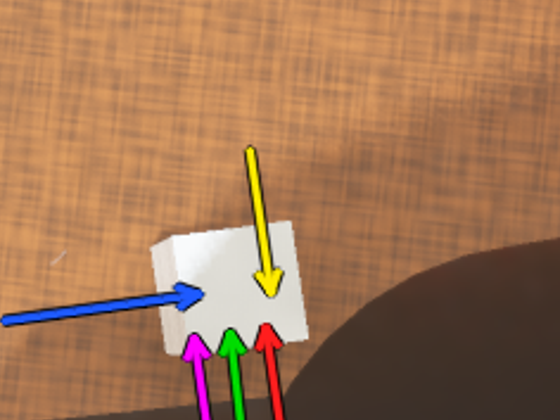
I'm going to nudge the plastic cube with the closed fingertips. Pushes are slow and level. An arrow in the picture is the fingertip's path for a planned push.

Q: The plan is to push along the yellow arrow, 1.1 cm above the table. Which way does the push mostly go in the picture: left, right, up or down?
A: down

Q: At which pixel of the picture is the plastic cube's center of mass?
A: [225, 290]

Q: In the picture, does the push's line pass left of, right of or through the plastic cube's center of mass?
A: Right of it

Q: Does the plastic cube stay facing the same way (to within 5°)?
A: No
